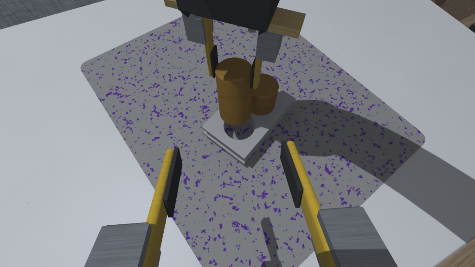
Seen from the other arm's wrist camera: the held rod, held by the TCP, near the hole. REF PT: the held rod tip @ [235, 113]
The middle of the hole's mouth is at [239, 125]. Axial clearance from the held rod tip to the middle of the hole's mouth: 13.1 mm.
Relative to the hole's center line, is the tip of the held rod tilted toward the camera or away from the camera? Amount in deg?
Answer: 9.8° toward

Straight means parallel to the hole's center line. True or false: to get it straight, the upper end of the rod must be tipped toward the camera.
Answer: True

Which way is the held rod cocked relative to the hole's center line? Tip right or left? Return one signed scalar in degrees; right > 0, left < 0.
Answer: 1.3

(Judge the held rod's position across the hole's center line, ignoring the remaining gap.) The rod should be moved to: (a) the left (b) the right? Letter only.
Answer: b

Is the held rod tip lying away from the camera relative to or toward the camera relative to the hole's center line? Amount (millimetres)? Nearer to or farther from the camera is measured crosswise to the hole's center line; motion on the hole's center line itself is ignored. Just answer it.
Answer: 6.8 mm away

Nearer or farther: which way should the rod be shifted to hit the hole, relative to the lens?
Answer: Nearer

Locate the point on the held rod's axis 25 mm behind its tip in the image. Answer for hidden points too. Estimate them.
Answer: [234, 96]

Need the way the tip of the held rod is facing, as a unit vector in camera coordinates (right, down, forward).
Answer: [0.01, 0.60, 0.80]

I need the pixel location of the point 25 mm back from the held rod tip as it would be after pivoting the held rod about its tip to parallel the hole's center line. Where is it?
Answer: [235, 99]

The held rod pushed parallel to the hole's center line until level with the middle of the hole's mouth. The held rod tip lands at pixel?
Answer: [235, 120]
